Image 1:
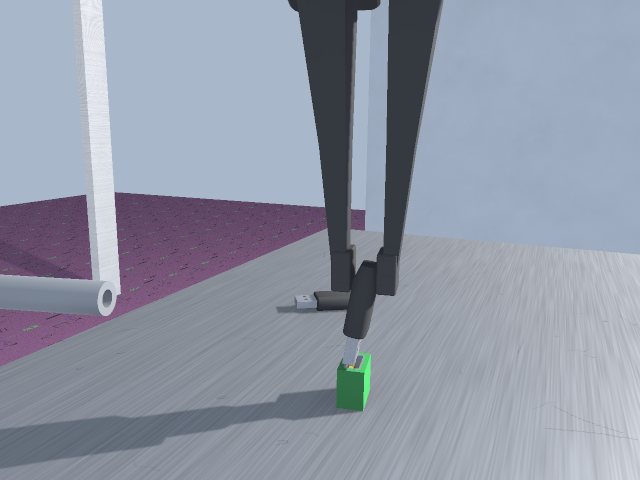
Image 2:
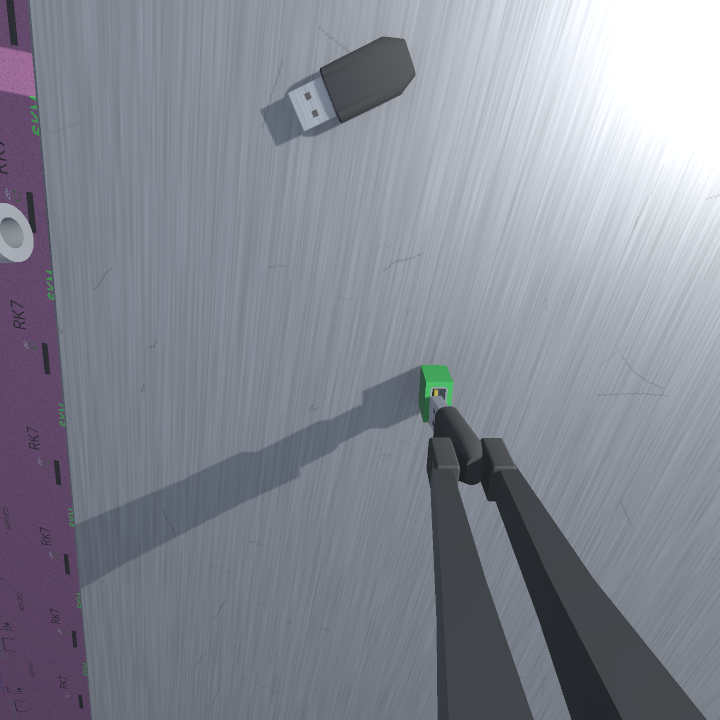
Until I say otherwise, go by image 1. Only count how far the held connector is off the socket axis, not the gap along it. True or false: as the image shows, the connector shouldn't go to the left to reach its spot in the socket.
True

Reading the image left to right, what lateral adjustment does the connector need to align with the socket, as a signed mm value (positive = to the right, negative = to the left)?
+1.7 mm

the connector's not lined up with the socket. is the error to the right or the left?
to the left

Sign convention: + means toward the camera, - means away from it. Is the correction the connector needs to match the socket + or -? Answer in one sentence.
The correction is -.

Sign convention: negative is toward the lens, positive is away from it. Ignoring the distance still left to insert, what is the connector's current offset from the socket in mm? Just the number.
-1.8

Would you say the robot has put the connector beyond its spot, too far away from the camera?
No

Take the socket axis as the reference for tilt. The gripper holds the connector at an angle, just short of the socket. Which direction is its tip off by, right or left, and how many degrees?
Left, 9 degrees

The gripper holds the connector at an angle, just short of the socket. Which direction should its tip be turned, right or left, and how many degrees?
Right, 9 degrees
